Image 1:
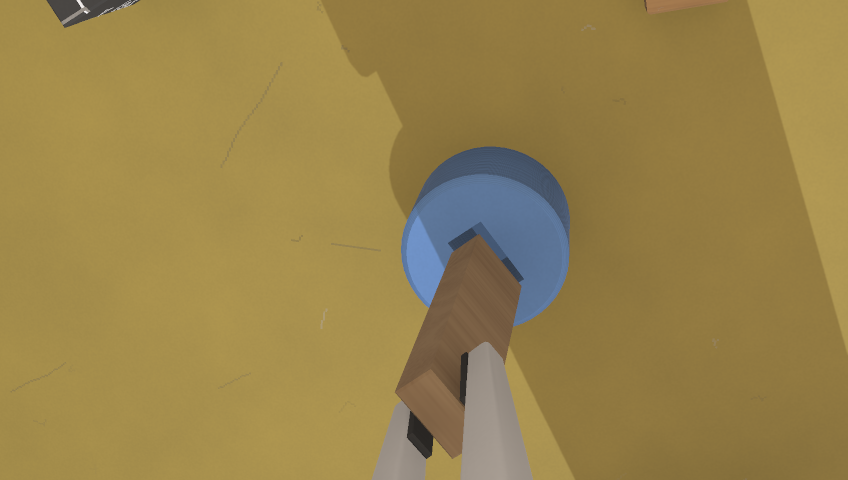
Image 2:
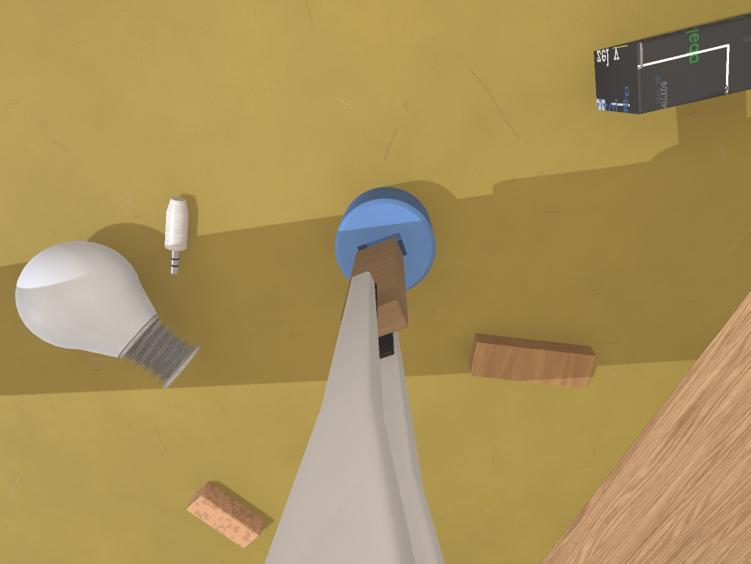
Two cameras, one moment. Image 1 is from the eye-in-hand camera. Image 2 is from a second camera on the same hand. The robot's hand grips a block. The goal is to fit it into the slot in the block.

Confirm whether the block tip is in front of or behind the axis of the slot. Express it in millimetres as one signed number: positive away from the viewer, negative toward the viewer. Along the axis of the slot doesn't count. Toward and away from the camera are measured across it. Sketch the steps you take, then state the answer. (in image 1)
Image 1: tip at (486, 268), slot at (486, 261)
Image 2: tip at (379, 253), slot at (382, 250)
Let g be the gap along the axis, d the offset away from image 1's camera, and s the offset to the right in image 1
s ≈ 0.6 mm
In image 1 it looks 1.8 mm out along the axis: 0.4 g + 0.92 d = 1.8
In image 2 it looks 1.3 mm out along the axis: 0.31 g - 0.36 d + 0.88 s = 1.3
Solving: g = 3.2 mm, d = 0.6 mm
So: 0.6

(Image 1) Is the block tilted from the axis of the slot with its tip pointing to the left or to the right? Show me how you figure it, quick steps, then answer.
Tip at (486, 268)
50 mm back along its center line: (457, 364)
If it were straight, that would be at (466, 365)
The difference has a component of 8.7 px to the left
At about 4.88 px/mm, that's 8.7 / 4.88 = 1.8 mm
Its tail end leans asin(1.8 / 50) = 2° that way, so its tip points to the right
So: right

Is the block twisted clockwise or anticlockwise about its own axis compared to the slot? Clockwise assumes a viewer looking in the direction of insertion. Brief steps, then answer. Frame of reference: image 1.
Across its tip, its midline runs from (466, 244) to (506, 293)
Matched to the slot, that would run from (467, 243) to (505, 293)
So it's rolled about 2° anticlockwise
So: anticlockwise
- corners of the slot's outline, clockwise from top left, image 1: (447, 243), (480, 221), (524, 279), (491, 299)
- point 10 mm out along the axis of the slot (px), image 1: (482, 276)
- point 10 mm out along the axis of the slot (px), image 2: (381, 258)
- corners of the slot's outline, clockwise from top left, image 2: (357, 246), (399, 232), (407, 254), (365, 268)
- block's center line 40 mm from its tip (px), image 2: (377, 287)
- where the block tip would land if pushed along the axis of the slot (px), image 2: (380, 251)
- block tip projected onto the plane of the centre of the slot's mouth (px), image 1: (487, 263)

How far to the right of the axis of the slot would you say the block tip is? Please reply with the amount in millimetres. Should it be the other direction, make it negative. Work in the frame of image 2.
-0.9
